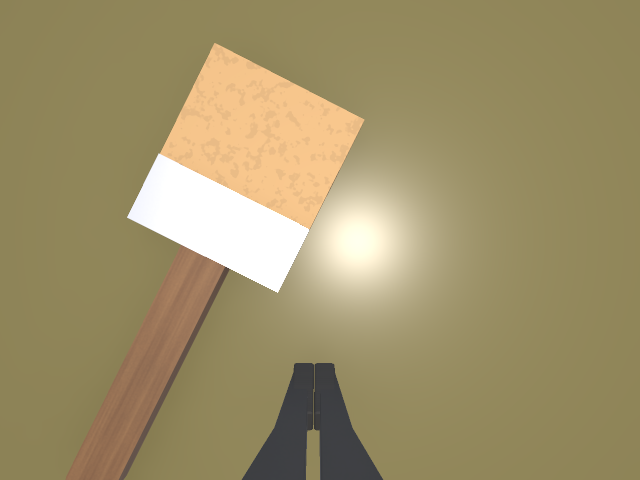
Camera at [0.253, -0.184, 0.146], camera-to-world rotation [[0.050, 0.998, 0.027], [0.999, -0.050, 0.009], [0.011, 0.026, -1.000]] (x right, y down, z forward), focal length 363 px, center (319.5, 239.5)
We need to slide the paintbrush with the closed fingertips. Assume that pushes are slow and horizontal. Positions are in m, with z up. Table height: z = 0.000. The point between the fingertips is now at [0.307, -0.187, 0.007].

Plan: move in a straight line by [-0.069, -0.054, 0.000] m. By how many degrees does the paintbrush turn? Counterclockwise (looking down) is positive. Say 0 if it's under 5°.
-23

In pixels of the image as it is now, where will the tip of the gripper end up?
[163, 198]
